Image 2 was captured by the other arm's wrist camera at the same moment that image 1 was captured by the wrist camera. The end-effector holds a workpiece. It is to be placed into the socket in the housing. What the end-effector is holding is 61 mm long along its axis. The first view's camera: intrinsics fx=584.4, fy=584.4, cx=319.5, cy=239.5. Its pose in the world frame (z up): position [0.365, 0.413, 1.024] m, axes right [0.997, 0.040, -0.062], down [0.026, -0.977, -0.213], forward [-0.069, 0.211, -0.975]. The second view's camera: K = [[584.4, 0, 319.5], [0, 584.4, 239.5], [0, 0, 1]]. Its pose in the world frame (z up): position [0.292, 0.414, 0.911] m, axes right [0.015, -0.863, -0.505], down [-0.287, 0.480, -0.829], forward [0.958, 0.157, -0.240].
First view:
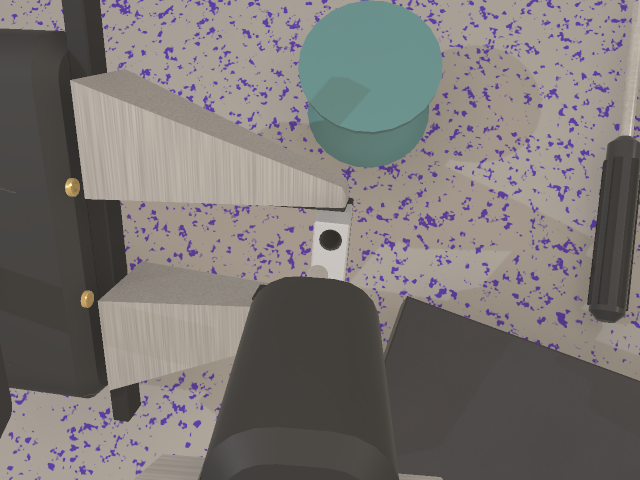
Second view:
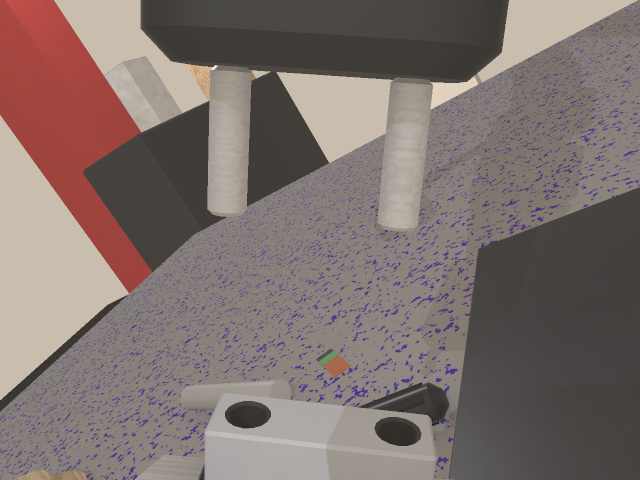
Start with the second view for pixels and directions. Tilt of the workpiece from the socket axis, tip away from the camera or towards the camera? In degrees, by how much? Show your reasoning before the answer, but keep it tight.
If it were straight, the workpiece would be seen about 74° from end-on
It's seen about 78° from end-on
Its tail end leans 78 - 74 = 4° away from the camera, so its tip points towards the camera
Answer: Towards, 4 degrees
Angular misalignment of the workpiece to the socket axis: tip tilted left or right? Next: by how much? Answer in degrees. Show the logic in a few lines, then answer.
Tip at (311, 220)
20 mm back along its center line: (323, 30)
If it were straight, that would be at (323, 29)
The difference has a component of 0.1 px left
At about 9.86 px/mm, that's 0.1 / 9.86 = 0.0 mm
Its tail end leans asin(0.0 / 20) = 0° that way
Answer: 0 degrees
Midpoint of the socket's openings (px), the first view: (327, 273)
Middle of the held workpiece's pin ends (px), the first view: (314, 313)
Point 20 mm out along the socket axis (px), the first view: (320, 311)
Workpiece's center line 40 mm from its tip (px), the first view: (303, 440)
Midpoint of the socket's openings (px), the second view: (322, 422)
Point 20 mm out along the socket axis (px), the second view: (333, 274)
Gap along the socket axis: 26.5 mm
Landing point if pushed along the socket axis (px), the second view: (298, 423)
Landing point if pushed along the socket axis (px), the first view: (325, 263)
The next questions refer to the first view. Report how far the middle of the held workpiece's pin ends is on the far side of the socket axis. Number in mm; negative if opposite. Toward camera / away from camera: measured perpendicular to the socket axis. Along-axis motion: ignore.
-2.9
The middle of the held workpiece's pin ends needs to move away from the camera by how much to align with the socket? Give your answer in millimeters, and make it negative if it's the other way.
2.9
